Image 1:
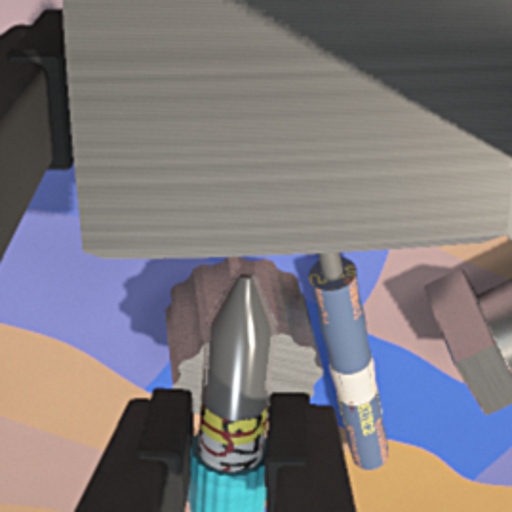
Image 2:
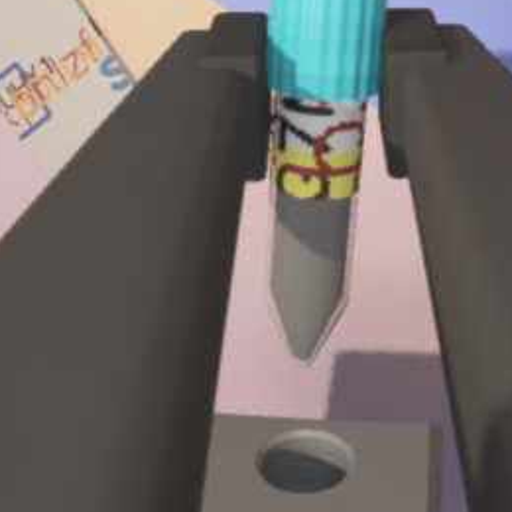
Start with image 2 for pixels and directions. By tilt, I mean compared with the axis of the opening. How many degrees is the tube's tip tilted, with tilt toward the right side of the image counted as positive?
-6°

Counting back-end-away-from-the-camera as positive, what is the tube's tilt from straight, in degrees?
5 degrees
